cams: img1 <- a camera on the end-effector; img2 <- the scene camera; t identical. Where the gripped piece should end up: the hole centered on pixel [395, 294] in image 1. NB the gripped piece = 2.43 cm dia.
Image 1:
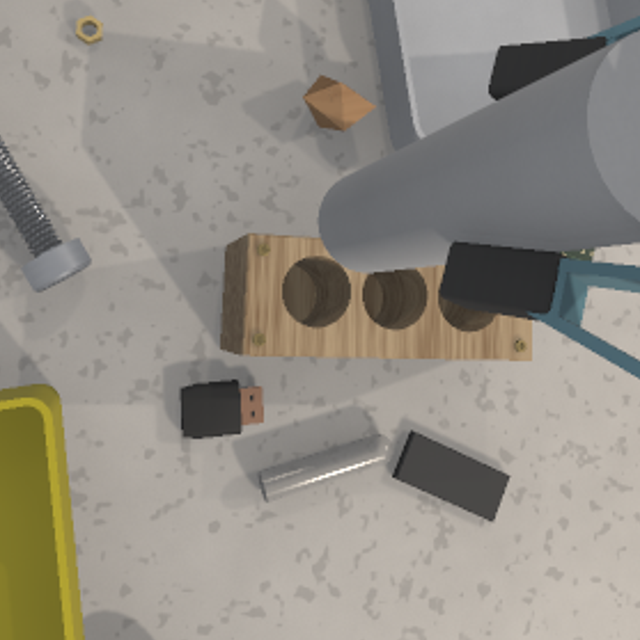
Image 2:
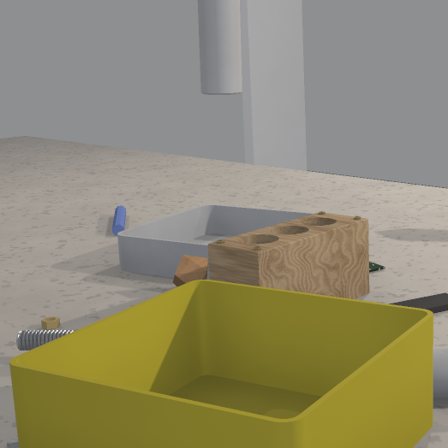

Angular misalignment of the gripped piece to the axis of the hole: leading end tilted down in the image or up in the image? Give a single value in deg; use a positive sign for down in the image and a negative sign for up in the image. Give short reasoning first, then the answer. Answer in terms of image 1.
Leading end at (365, 222)
50 mm back along its center line: (454, 196)
If it were straight, that would be at (451, 192)
The difference has a component of 4.2 px down in the image
At about 5.47 px/mm, that's 4.2 / 5.47 = 0.8 mm
Its back end leans asin(0.8 / 50) = 1° that way, so its leading end points up in the image
=> -1
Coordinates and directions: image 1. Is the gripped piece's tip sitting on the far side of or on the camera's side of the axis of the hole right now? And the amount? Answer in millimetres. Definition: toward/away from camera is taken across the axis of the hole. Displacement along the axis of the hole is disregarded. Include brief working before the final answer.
Image 1: leading end at (365, 222), hole at (395, 294)
Image 2: leading end at (221, 93), hole at (289, 230)
Let g be the gap along the axis, d the offset away from image 1's camera, and s the offset downward in image 1
s ≈ -21.9 mm
In image 1 it looks -5.9 mm out along the axis: 0.35 g + 0.93 d + 0.1 s = -5.9
In image 2 it looks 82.6 mm out along the axis: 0.97 g + 0.2 d - 0.11 s = 82.6
Solving: g = 90.5 mm, d = -38.1 mm
=> camera's side, 38.1 mm
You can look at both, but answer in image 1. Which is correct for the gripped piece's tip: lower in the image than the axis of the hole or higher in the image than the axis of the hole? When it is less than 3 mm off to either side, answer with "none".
higher
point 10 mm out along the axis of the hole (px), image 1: (405, 294)
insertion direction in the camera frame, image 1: [-0.30, 0.14, 0.94]
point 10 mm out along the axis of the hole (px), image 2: (288, 214)
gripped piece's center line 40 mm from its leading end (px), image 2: (219, 24)
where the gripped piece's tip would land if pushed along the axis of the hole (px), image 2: (229, 240)
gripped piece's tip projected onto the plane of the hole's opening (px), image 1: (284, 251)
